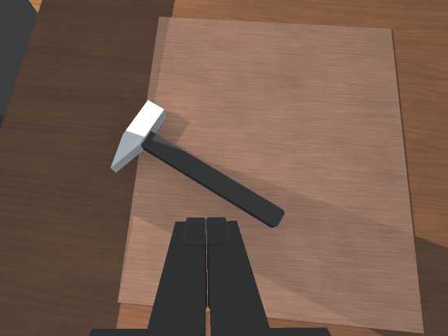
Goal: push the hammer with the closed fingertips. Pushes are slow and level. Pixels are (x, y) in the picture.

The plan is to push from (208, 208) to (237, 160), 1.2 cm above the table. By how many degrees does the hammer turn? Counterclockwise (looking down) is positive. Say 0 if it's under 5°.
26
